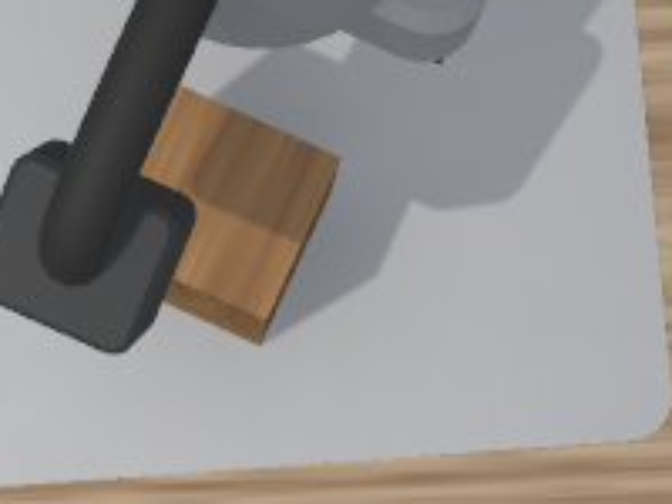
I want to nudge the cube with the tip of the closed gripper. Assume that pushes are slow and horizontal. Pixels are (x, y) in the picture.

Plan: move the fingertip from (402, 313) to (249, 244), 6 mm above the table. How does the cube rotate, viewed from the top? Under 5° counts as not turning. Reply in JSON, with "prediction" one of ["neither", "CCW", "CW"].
{"prediction": "neither"}
